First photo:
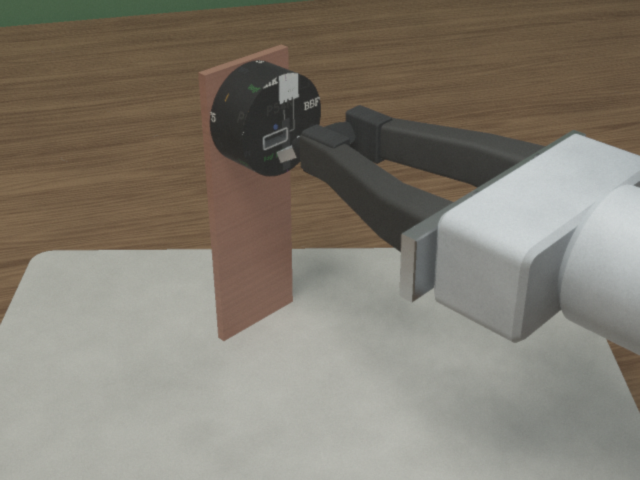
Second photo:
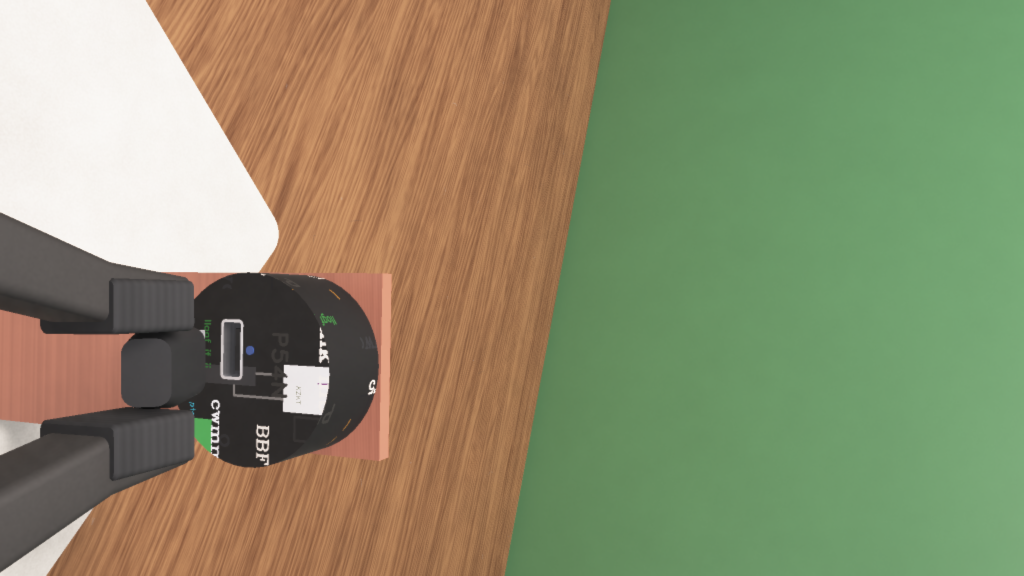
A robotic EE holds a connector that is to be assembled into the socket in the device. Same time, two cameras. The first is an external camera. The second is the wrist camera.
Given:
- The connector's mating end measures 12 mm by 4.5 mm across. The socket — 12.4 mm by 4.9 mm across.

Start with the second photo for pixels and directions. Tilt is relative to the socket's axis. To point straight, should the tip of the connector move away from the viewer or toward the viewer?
toward

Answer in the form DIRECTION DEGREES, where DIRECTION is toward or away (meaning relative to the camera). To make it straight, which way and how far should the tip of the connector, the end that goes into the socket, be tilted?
toward 31

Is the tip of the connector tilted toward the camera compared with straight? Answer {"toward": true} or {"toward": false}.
{"toward": false}

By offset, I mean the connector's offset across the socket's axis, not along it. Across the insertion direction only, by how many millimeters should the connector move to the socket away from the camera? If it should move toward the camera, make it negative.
-4.8 mm

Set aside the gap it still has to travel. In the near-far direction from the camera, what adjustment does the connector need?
Move it nearer the camera.

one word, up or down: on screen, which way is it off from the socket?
down

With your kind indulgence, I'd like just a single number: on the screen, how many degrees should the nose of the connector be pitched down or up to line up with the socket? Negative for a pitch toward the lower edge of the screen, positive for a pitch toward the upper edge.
-3°

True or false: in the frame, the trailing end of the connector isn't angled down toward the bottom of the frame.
False
